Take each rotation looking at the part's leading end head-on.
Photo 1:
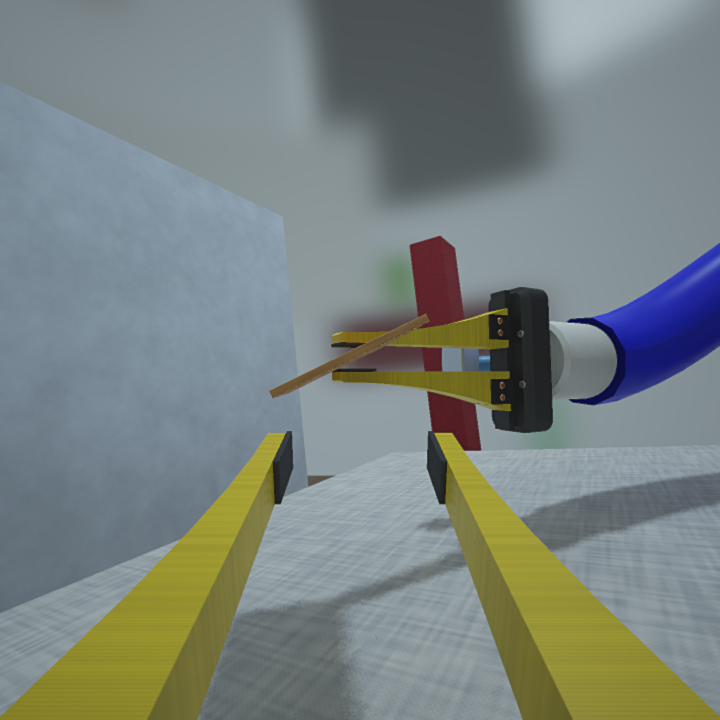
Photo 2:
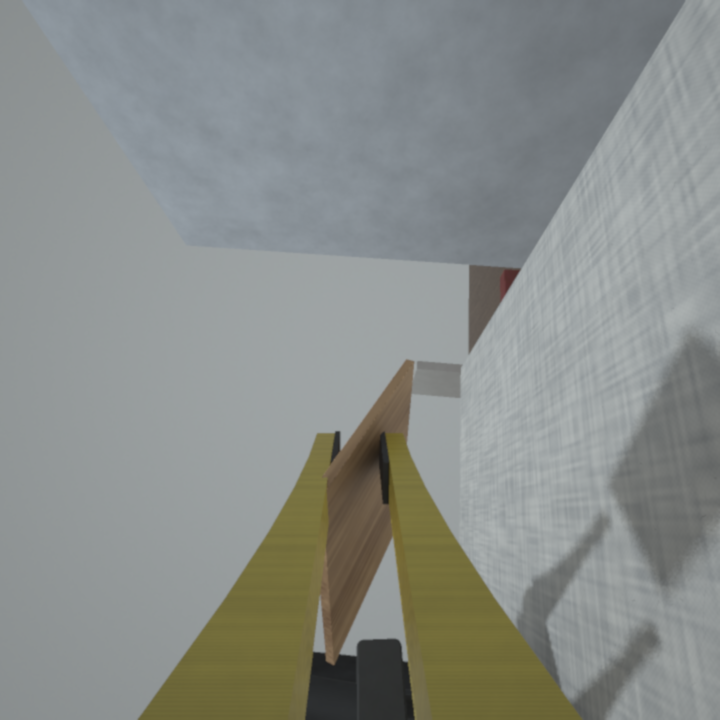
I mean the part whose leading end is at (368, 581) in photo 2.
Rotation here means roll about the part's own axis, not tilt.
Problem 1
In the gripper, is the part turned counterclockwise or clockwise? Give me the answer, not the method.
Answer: Counterclockwise
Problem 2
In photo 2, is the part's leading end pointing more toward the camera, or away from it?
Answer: Away
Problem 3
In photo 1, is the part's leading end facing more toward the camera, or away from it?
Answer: Toward
